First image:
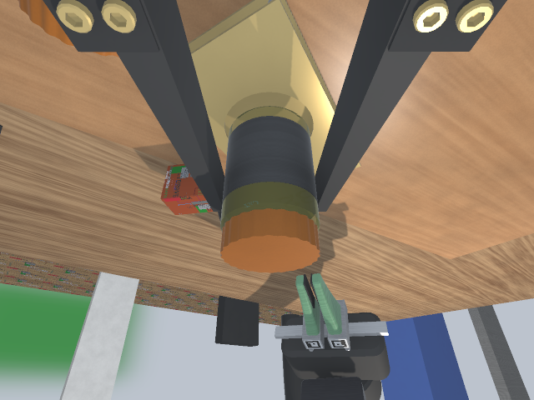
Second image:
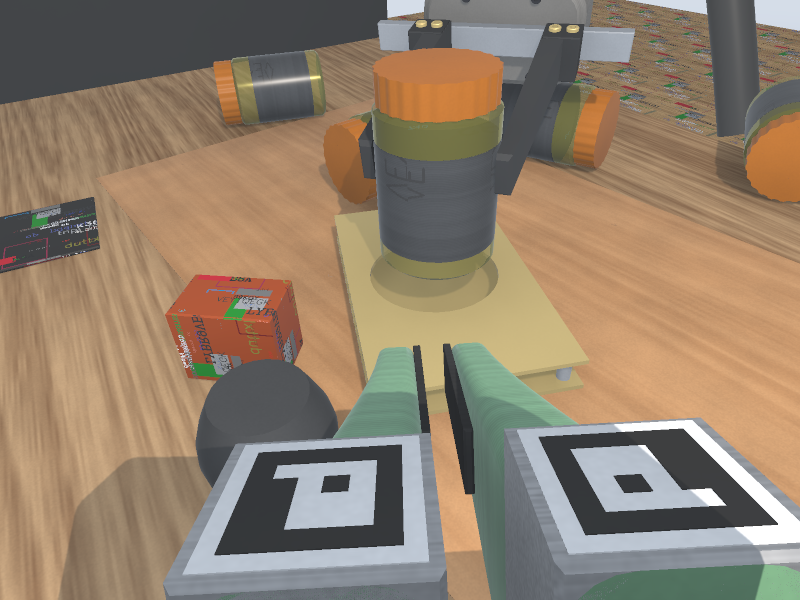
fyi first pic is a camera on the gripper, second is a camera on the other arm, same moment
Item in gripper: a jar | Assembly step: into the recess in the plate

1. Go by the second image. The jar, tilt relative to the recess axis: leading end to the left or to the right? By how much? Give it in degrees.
0°
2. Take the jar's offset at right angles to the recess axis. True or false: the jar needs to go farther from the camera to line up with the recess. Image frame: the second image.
False
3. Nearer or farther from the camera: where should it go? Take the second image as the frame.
nearer
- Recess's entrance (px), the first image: [268, 129]
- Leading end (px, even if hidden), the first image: [269, 136]
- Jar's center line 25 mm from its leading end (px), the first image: [269, 169]
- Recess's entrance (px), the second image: [433, 272]
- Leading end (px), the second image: [436, 250]
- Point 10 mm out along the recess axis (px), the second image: [433, 252]
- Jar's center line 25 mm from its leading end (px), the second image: [436, 196]
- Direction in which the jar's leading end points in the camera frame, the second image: [0.04, 0.80, 0.60]
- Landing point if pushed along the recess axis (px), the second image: [436, 267]
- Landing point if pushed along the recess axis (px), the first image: [269, 125]
